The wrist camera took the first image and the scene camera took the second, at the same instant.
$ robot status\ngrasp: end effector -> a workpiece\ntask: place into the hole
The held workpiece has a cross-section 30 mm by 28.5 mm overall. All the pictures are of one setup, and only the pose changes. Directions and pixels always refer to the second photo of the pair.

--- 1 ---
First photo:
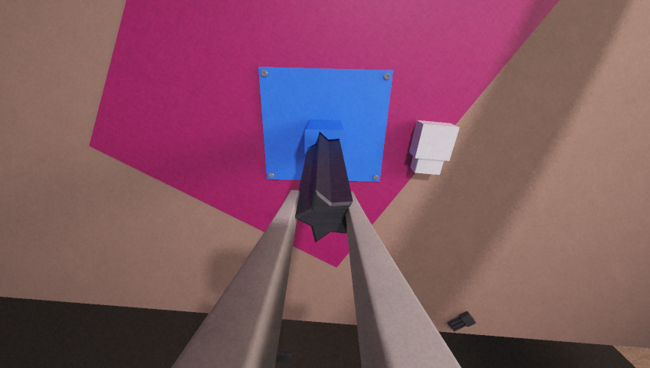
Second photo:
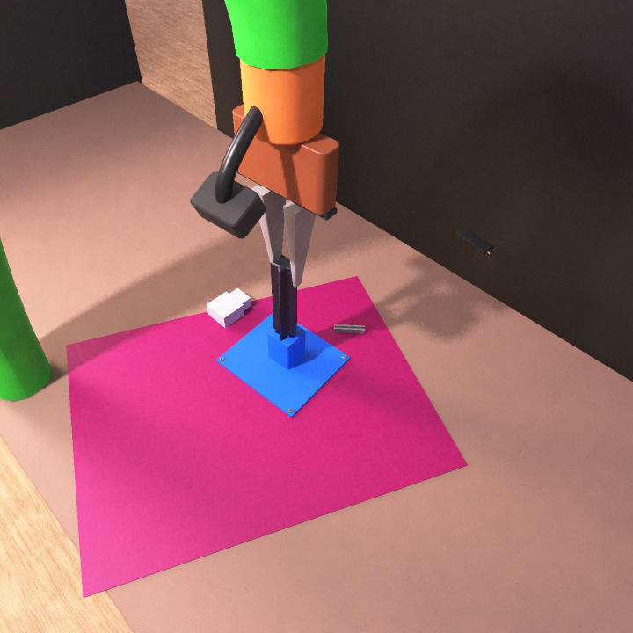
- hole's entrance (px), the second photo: (286, 331)

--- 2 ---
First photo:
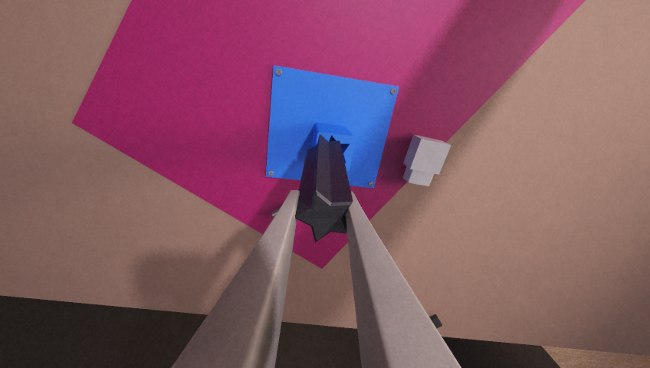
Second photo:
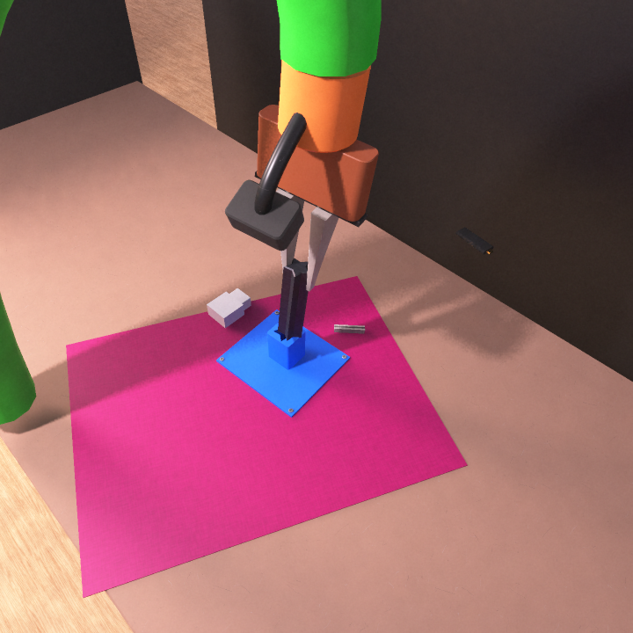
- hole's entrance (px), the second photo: (286, 331)

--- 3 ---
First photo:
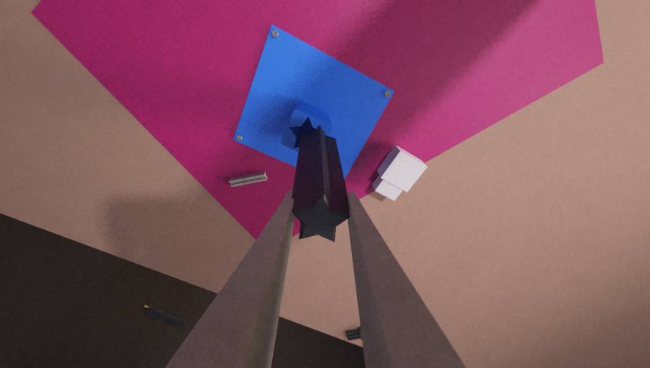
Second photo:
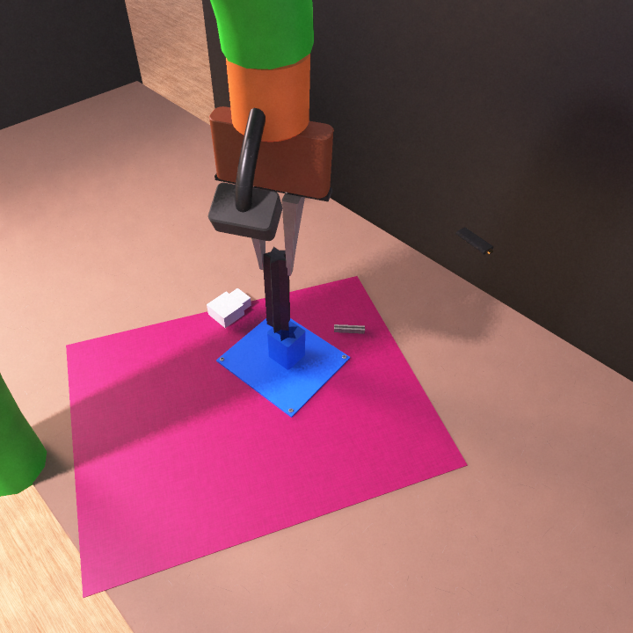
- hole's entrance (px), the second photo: (286, 331)

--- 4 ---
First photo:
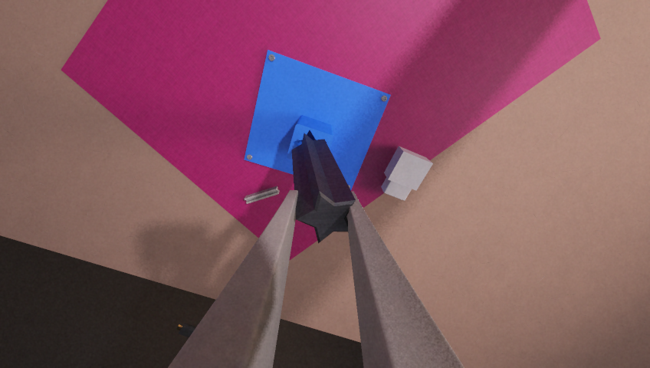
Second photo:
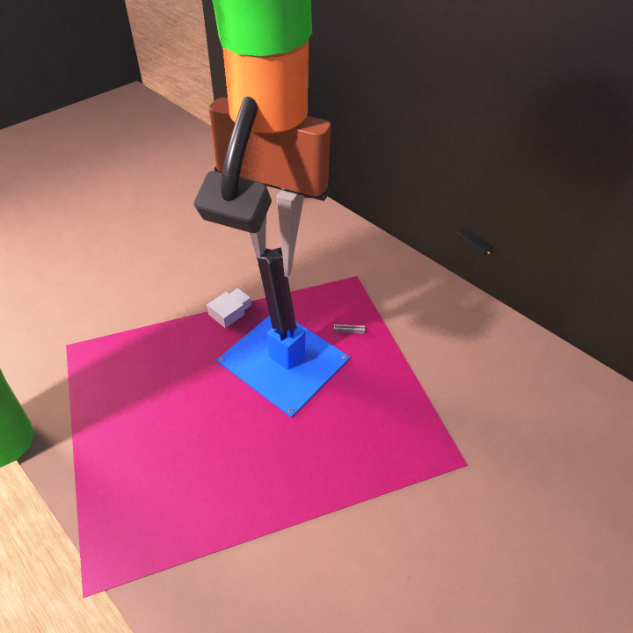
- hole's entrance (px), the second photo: (286, 331)

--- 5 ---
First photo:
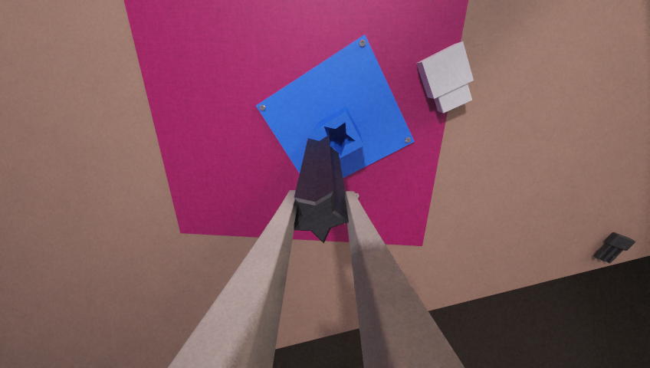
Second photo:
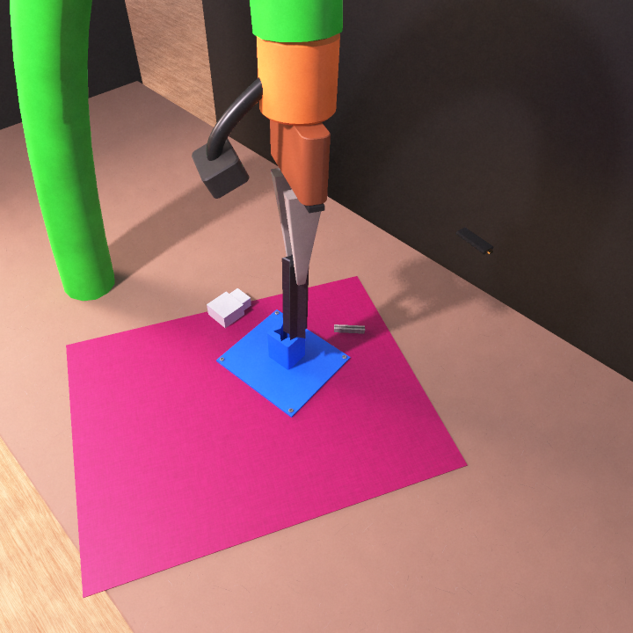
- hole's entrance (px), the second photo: (286, 331)
